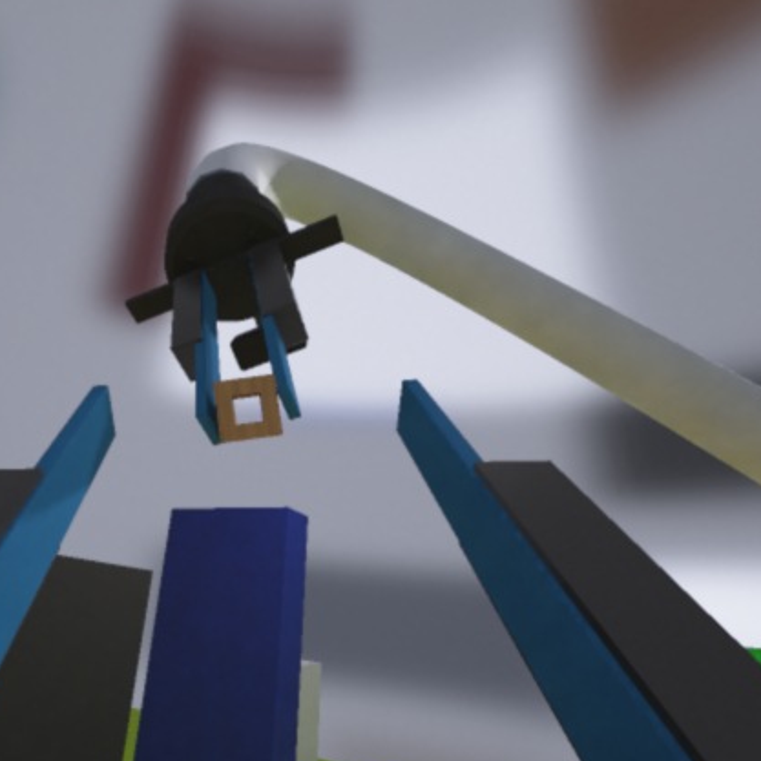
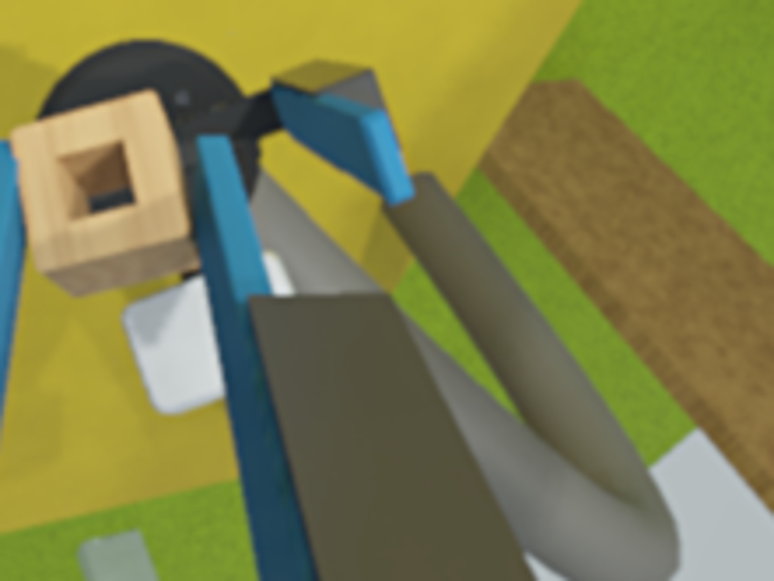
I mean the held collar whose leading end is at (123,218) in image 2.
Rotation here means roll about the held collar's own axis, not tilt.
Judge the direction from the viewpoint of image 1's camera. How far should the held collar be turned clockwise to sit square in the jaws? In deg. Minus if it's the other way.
-11
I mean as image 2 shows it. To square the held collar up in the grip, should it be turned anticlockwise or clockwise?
clockwise
